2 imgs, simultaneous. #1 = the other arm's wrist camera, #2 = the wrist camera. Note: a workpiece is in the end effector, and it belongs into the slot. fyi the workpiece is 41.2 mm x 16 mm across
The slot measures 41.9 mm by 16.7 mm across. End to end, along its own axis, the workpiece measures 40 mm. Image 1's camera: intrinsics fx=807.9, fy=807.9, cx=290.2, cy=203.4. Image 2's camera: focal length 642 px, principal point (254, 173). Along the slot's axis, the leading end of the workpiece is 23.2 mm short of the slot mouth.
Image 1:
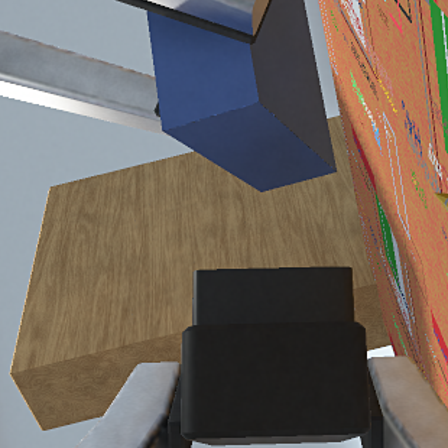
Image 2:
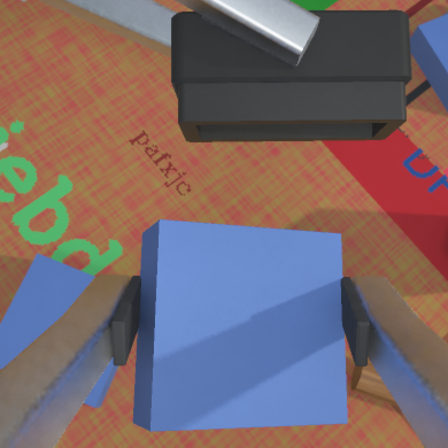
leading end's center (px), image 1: (260, 154)
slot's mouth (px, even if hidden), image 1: (273, 299)
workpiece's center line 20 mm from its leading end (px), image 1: (243, 50)
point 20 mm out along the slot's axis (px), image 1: (271, 192)
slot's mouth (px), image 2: (289, 131)
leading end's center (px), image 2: (241, 233)
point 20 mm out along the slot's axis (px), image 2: (291, 218)
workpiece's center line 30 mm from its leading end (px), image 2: (240, 374)
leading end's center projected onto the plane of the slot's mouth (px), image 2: (240, 130)
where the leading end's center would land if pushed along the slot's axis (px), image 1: (262, 286)
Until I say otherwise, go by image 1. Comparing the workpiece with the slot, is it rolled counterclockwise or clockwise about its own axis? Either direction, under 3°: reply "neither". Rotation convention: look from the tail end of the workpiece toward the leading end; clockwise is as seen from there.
clockwise
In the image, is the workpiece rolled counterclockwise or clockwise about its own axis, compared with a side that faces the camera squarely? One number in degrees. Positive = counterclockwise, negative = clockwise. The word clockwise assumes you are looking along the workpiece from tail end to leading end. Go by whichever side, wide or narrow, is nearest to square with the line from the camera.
-18
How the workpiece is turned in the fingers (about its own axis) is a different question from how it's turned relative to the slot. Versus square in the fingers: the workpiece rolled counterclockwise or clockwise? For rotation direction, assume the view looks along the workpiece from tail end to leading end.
clockwise
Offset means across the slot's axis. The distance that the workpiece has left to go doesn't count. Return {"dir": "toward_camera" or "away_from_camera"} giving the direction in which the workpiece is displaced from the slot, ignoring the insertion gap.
{"dir": "toward_camera"}
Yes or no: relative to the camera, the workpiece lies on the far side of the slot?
No
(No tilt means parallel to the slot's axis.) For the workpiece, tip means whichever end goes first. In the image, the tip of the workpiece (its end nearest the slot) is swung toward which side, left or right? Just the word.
right
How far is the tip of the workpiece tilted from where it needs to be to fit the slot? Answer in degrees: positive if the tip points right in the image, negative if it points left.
+8°
